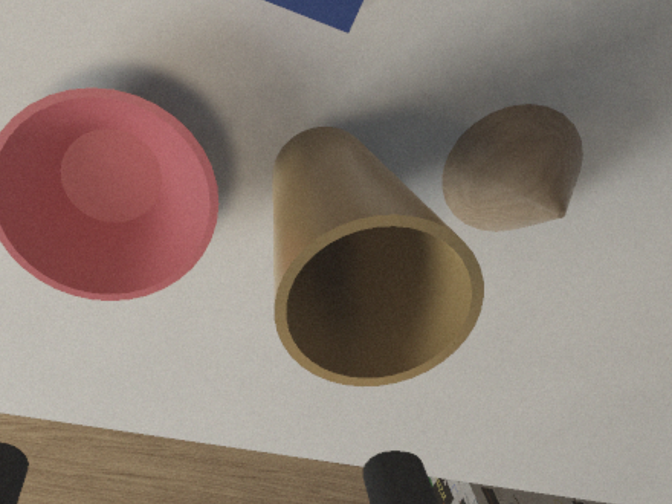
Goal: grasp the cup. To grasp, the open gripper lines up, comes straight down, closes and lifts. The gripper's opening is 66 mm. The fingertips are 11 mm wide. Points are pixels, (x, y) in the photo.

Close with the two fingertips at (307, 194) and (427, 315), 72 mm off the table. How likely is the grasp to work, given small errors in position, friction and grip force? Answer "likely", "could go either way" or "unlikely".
could go either way
